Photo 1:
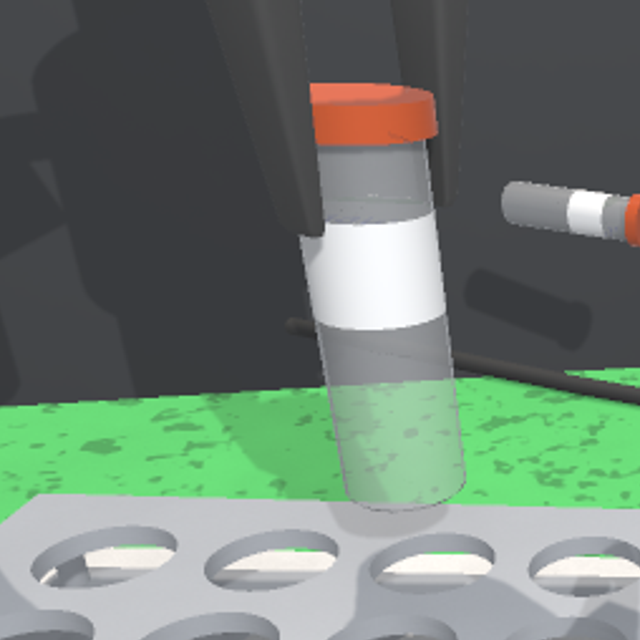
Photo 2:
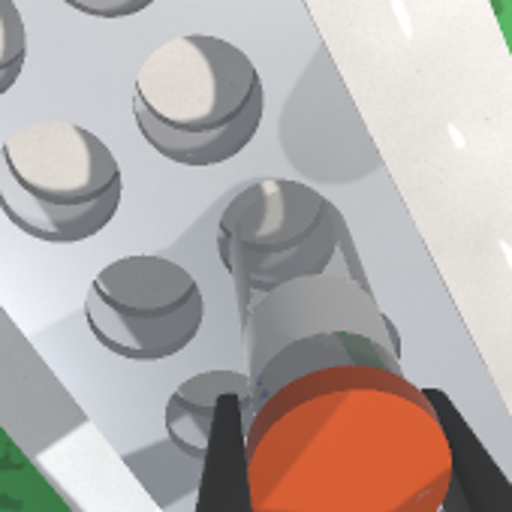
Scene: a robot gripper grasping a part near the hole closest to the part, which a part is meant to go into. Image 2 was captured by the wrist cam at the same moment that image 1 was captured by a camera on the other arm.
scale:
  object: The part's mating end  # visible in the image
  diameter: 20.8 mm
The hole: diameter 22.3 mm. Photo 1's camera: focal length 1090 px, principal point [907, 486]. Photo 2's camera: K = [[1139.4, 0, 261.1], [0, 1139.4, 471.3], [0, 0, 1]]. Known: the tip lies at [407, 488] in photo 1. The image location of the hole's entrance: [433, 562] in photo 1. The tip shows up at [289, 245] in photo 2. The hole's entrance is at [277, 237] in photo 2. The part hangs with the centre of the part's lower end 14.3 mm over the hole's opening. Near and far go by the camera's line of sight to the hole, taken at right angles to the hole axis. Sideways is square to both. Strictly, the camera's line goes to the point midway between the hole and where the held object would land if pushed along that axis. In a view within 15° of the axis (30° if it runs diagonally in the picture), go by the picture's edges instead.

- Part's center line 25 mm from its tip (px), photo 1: [389, 363]
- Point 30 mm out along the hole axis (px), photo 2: [294, 313]
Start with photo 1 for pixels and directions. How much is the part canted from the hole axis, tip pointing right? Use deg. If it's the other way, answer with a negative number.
1
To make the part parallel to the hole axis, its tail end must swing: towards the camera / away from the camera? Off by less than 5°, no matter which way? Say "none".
none
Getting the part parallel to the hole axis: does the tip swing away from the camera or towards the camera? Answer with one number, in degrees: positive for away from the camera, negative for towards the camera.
1
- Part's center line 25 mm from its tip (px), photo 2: [306, 310]
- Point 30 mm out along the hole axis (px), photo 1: [415, 419]
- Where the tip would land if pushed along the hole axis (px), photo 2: [281, 212]
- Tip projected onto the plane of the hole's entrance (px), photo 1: [416, 553]
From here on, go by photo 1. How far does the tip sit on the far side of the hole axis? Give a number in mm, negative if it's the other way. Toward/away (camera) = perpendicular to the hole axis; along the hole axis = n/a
4
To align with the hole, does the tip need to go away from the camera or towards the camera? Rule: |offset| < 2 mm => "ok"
Towards
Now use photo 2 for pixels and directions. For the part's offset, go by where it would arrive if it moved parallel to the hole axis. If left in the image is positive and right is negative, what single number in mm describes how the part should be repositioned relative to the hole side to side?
+2 mm
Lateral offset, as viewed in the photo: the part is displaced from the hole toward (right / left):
Right
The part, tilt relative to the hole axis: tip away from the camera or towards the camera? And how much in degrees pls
1° away
